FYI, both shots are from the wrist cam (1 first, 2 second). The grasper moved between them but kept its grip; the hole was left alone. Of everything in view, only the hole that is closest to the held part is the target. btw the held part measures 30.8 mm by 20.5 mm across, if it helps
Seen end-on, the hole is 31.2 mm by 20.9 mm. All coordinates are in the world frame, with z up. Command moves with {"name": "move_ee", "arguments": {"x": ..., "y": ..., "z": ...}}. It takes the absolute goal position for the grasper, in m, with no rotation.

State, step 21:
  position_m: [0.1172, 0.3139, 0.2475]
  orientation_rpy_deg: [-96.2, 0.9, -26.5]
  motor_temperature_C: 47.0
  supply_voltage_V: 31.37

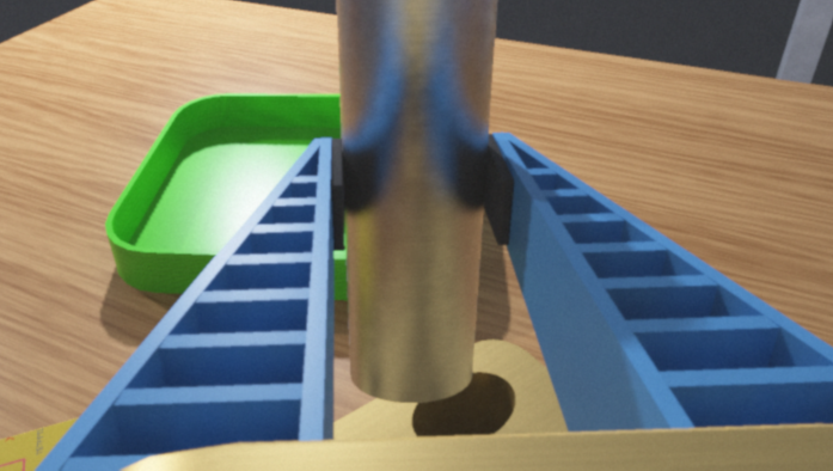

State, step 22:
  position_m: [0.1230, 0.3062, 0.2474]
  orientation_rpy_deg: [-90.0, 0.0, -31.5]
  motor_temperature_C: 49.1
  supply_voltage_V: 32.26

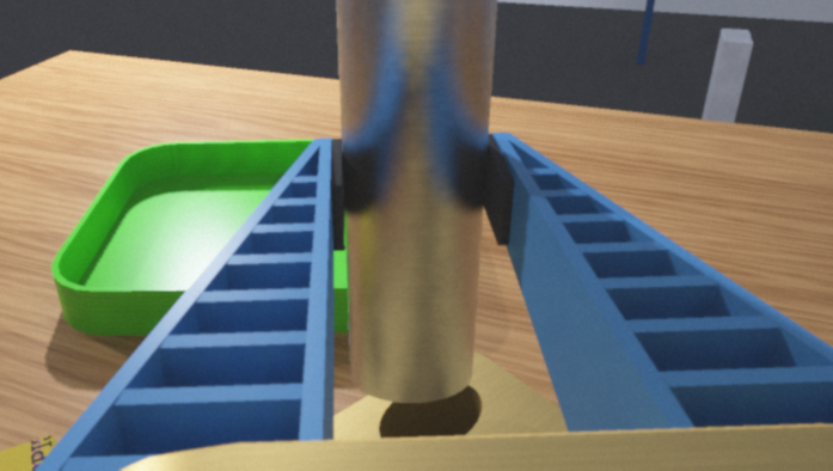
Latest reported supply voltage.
32.26 V
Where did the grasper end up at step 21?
[0.1172, 0.3139, 0.2475]
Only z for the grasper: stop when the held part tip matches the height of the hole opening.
{"name": "move_ee", "arguments": {"x": 0.1230, "y": 0.3062, "z": 0.2337}}
